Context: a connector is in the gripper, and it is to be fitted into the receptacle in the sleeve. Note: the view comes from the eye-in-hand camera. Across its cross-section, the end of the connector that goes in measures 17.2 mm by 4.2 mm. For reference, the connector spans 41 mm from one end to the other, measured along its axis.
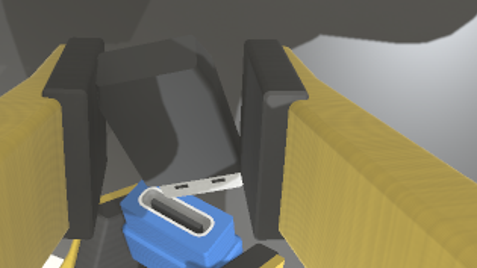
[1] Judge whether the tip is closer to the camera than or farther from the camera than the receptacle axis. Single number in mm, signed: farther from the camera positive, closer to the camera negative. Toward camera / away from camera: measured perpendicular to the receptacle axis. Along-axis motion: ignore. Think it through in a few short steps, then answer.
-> Tip at (204, 184), receptacle at (175, 211)
Gap along the axis ≈ 12.5 mm
Pushed straight in, it lands at (209, 216)
Its miss has a component of 11.6 px closer to the camera
Scale that way ≈ 3.68 px/mm
Offset = 11.6 / 3.68 = 3.2 mm
Answer: -3.2
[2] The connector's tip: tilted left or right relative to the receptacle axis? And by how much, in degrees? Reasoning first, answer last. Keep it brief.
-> Tip at (204, 184)
30 mm back along its center line: (164, 100)
If it were straight, that would be at (188, 84)
The difference has a component of 27.3 px left
At about 5.8 px/mm, that's 27.3 / 5.8 = 4.7 mm
Its back end leans asin(4.7 / 30) = 9° that way, so its tip points right
Answer: 9° right
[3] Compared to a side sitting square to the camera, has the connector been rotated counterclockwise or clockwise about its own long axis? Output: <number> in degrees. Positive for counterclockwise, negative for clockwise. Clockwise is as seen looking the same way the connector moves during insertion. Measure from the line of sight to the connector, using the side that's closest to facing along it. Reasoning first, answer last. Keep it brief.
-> Across its tip, its midline runs from (163, 191) to (245, 177)
Square to the camera, that would run from (166, 202) to (241, 166)
So it's rolled about 19° clockwise
Answer: -19
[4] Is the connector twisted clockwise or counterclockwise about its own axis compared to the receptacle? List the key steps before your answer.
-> Across its tip, its midline runs from (163, 191) to (245, 177)
Matched to the receptacle, that would run from (171, 168) to (238, 201)
So it's rolled about 37° counterclockwise
Answer: Counterclockwise
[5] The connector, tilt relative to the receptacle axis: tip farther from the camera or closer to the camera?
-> Farther
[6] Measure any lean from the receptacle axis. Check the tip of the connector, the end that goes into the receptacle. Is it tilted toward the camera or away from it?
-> Away from it
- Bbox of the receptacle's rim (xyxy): [141, 189, 211, 233]
